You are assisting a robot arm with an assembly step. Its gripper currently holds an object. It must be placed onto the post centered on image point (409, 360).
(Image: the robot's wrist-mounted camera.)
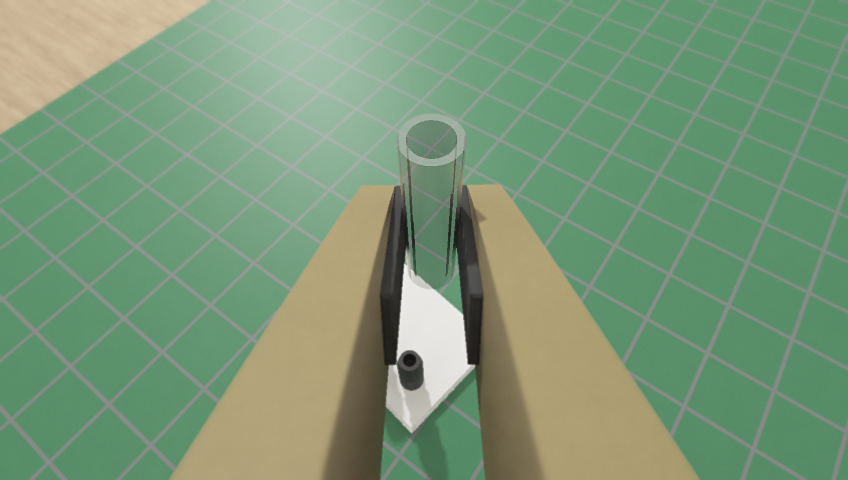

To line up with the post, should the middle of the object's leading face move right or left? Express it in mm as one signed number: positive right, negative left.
-6.1

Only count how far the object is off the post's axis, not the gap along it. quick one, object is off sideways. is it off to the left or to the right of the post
to the right

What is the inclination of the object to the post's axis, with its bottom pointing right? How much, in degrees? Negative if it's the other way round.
0

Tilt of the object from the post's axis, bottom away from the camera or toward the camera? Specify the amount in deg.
1° away

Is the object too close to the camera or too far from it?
Too far
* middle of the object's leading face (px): (430, 268)
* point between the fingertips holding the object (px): (431, 213)
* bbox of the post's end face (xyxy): [398, 349, 420, 370]
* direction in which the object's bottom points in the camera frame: [0.01, 0.52, 0.86]
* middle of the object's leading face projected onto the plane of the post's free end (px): (431, 323)
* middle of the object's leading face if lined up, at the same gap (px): (403, 311)
